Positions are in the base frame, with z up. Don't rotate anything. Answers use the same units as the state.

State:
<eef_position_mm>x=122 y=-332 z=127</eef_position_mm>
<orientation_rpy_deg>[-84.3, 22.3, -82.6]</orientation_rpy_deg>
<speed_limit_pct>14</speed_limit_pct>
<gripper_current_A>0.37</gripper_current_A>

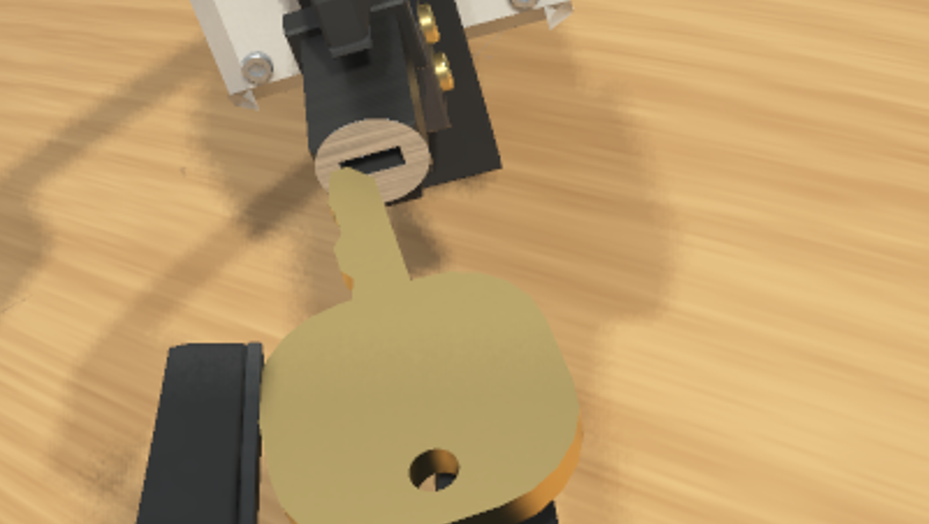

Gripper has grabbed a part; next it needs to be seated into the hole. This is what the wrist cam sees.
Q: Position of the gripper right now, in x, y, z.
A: x=122 y=-332 z=127
